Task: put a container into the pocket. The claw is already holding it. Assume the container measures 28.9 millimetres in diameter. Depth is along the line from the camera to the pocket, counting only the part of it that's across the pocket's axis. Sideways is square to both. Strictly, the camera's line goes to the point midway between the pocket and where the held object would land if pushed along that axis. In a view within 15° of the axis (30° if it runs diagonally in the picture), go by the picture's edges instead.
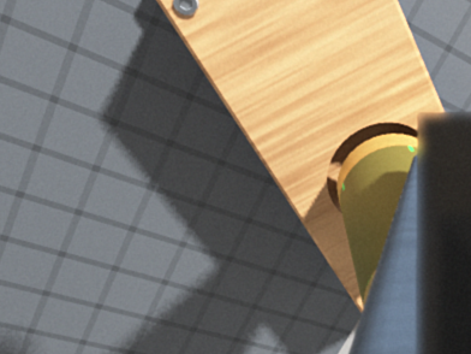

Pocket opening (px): (383,176)
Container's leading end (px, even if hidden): (388,179)
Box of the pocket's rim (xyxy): [327, 122, 438, 225]
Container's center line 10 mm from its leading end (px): (396,197)
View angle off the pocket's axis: 29°
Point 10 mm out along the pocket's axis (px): (392,192)
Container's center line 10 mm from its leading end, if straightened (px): (398,196)
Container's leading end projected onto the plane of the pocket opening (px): (387,176)

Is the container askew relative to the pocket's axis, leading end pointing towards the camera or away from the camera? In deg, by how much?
Towards, 1°

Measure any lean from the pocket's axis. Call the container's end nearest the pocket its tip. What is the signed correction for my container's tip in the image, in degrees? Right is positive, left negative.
-3°

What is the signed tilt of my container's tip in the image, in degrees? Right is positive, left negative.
3°

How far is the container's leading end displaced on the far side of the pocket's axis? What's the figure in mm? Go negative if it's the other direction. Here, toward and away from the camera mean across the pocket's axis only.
0.5
